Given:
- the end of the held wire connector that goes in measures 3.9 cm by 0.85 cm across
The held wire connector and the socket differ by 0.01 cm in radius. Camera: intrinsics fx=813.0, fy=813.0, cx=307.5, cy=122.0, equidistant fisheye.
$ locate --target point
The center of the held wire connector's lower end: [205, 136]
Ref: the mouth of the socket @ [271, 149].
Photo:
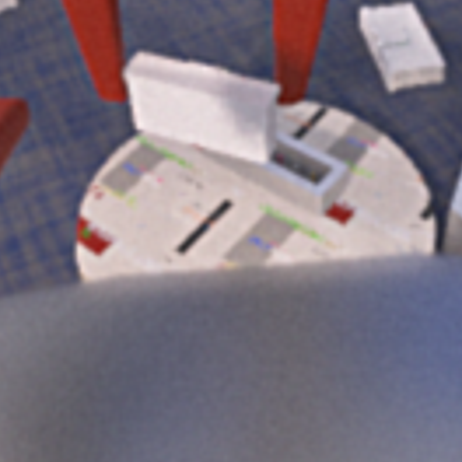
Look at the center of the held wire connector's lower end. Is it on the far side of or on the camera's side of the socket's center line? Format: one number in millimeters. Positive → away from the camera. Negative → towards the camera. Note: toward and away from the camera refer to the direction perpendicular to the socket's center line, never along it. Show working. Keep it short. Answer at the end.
Bottom at [205, 136], socket at [271, 149]
Gap along the axis ≈ 20.5 mm
Pushed straight in, it lands at [211, 187]
Its miss has a component of 33.2 px towards the camera
Scale that way ≈ 2.44 px/mm
Offset = 33.2 / 2.44 = 13.6 mm
=> -13.6
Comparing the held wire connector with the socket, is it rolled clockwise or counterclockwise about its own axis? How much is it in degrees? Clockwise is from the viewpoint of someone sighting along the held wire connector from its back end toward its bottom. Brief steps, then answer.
Across its bottom, its midline runs from [142, 119] to [272, 154]
Matched to the socket, that would run from [153, 108] to [262, 166]
So it's rolled about 15° counterclockwise
=> counterclockwise, 15 degrees
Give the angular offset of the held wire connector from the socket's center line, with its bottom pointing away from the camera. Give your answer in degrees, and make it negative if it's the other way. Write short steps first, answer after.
Bottom at [205, 136]
20 mm back along its center line: [199, 79]
If it were straight, that would be at [198, 79]
The difference has a component of 0.4 px towards the camera
At about 2.51 px/mm, that's 0.4 / 2.51 = 0.2 mm
Its back end leans asin(0.2 / 20) = 1° that way, so its bottom points away from the camera
=> 1
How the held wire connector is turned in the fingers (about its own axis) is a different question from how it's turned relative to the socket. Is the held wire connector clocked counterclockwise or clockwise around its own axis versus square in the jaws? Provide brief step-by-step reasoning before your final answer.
Across its bottom, its midline runs from [142, 119] to [272, 154]
Square in the fingers, that would run from [135, 133] to [277, 139]
So it's rolled about 17° clockwise
=> clockwise
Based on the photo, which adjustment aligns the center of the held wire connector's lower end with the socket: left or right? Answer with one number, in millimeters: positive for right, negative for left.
18.5
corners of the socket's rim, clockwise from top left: [212, 131], [230, 116], [334, 167], [317, 185]
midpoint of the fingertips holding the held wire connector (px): [200, 99]
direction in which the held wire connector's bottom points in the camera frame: [0.00, 0.73, 0.69]
